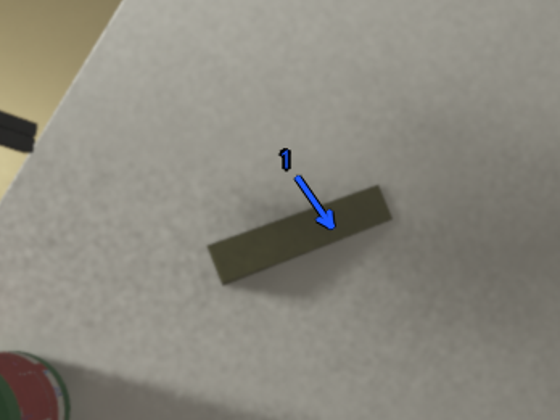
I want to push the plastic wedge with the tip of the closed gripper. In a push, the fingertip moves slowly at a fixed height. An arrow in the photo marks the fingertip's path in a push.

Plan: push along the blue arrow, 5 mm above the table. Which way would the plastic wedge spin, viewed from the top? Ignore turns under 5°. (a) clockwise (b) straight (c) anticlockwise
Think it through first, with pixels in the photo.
The push goes from (297, 178) to (331, 226).
In the photo, it goes mostly down.
The center of mass is at (278, 242).
The push's line passes right of the center of mass.
Pushing down, right of the center of mass, turns it clockwise.
Answer: a
